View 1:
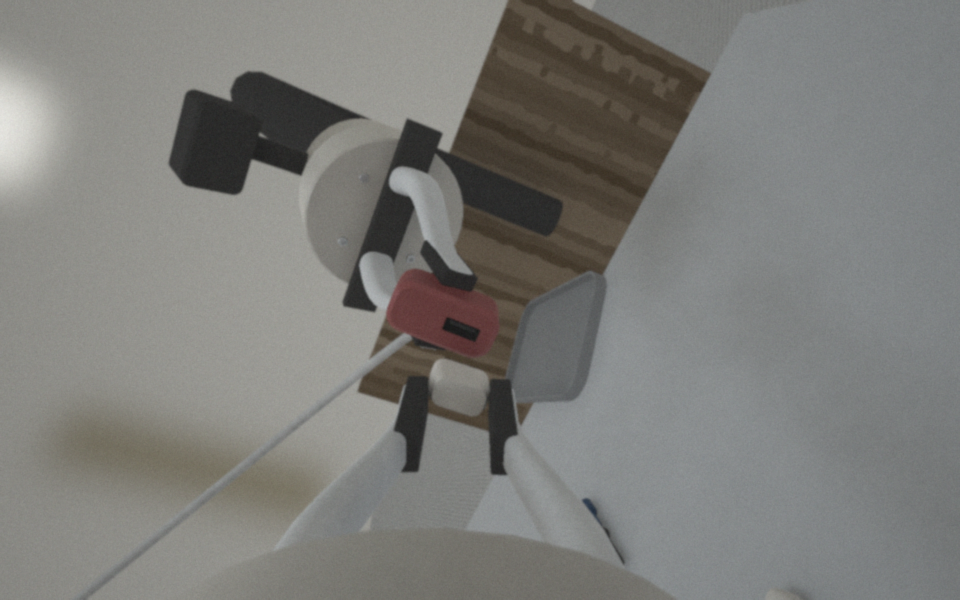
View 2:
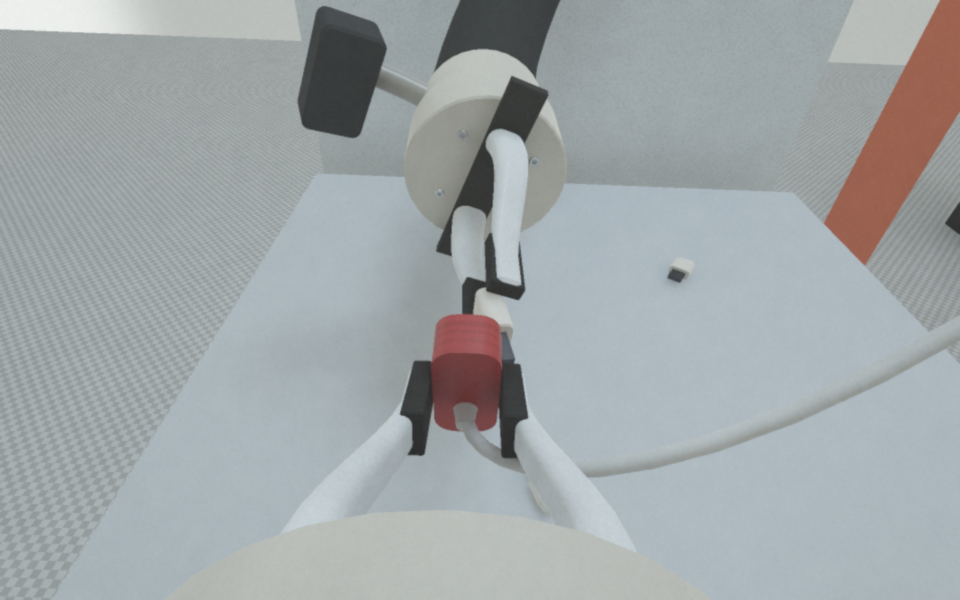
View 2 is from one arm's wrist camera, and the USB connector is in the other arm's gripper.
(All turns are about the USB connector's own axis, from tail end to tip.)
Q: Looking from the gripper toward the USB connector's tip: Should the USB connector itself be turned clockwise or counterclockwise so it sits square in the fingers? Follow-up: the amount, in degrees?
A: Counterclockwise, 17 deg
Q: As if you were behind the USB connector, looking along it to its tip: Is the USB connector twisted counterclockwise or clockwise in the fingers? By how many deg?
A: Clockwise, 17 deg
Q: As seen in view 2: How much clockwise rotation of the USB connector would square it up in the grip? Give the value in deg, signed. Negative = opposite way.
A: 17
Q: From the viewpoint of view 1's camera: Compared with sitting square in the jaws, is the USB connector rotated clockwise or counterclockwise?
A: Clockwise
